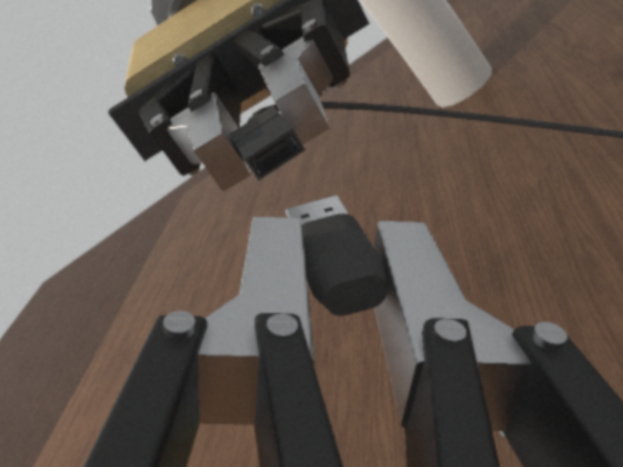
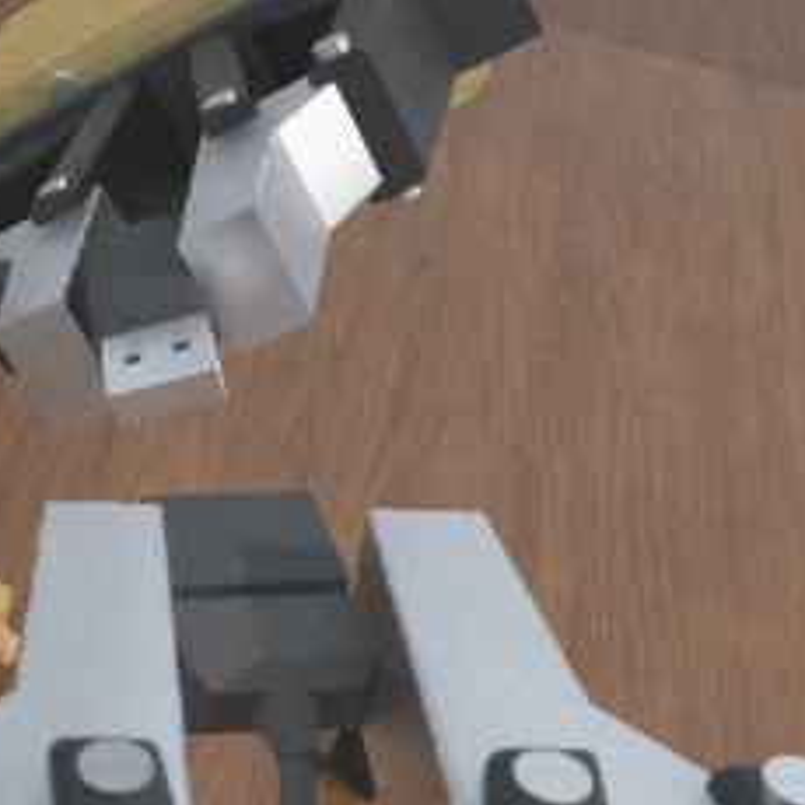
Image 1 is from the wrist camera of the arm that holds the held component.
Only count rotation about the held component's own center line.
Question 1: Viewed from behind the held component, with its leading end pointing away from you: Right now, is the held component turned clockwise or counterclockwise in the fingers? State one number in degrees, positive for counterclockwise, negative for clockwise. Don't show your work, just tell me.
15

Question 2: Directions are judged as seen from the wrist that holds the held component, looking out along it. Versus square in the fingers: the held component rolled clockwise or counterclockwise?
counterclockwise

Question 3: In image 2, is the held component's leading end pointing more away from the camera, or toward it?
toward

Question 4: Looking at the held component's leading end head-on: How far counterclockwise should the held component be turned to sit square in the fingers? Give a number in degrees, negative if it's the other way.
15

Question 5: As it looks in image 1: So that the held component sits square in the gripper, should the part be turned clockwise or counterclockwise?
clockwise
